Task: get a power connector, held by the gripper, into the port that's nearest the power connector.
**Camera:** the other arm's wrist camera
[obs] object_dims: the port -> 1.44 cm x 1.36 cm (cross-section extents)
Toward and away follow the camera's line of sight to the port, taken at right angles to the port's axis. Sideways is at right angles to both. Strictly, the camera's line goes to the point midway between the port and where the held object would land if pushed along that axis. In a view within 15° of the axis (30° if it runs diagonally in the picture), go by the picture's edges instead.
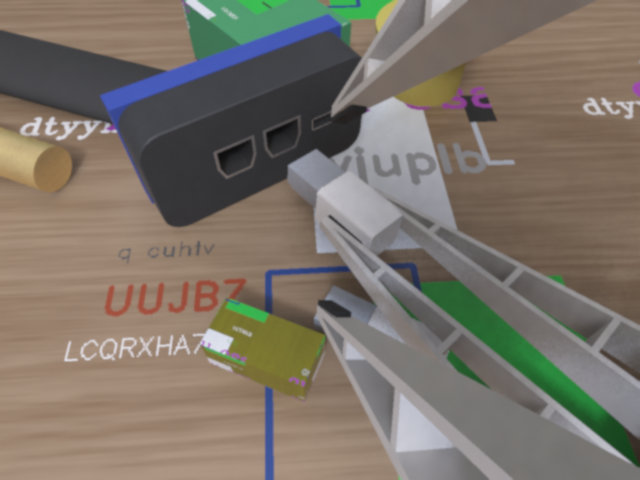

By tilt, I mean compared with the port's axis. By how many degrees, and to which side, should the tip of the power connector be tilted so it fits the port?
8° to the right

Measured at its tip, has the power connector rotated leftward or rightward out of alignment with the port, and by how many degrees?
Leftward, 8°
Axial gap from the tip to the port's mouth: 18 mm

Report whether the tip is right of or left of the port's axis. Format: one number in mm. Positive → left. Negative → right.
2

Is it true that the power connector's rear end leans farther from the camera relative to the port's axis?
Yes

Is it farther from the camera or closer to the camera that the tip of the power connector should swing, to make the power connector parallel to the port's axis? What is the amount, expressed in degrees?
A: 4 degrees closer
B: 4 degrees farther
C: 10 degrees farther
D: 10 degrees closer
B
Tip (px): (301, 169)
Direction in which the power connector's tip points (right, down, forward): [-0.68, -0.62, 0.40]
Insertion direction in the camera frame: [-0.55, -0.70, 0.46]
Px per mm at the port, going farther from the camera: 1.7

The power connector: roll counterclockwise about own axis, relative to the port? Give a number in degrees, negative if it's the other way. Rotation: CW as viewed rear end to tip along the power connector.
-4

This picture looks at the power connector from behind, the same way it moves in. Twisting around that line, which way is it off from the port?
Clockwise.
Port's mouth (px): (282, 138)
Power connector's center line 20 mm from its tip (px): (338, 200)
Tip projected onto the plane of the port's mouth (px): (276, 140)
